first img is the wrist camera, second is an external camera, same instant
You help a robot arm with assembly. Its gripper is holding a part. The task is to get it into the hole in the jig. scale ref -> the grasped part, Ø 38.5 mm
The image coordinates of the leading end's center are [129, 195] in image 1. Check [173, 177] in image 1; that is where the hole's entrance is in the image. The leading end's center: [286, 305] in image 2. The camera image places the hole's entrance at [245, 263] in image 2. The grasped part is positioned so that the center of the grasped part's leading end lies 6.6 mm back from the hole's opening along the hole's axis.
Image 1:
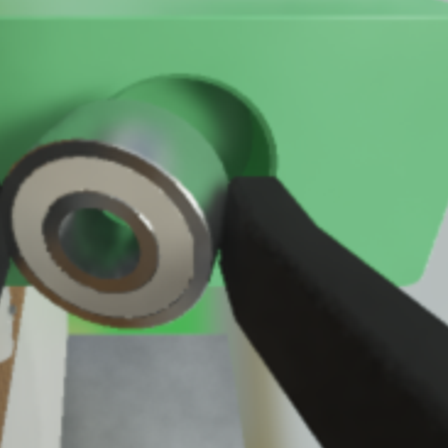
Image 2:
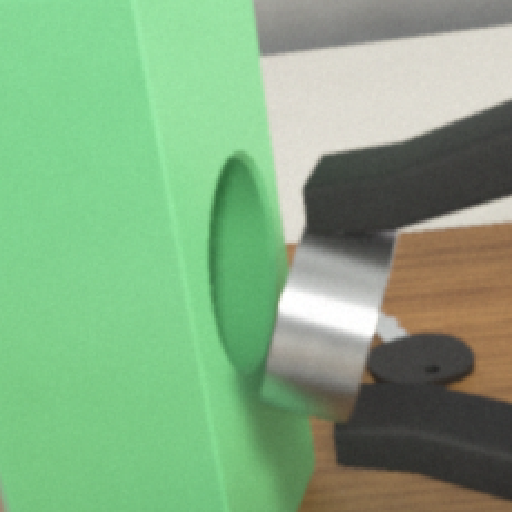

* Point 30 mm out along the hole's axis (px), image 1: [192, 259]
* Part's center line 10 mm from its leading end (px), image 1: [112, 223]
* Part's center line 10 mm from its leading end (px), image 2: [337, 318]
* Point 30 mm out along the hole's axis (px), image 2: [403, 261]
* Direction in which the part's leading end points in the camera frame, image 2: [-0.97, -0.25, -0.05]
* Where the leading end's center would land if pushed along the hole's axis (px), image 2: [253, 305]
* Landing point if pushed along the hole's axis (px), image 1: [128, 180]

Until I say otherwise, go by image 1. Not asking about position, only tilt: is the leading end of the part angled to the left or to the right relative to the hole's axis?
Right

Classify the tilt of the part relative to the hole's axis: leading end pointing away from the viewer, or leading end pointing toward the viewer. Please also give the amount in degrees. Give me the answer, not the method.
1.6 degrees toward

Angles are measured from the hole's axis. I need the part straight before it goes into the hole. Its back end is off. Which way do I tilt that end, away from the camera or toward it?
Toward the camera.

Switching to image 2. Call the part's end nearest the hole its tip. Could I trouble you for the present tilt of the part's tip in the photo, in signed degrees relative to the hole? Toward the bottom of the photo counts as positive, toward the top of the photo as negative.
-15.5°

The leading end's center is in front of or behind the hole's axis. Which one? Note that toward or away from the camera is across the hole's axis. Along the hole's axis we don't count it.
Behind

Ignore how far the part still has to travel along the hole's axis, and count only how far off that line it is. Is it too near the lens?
No
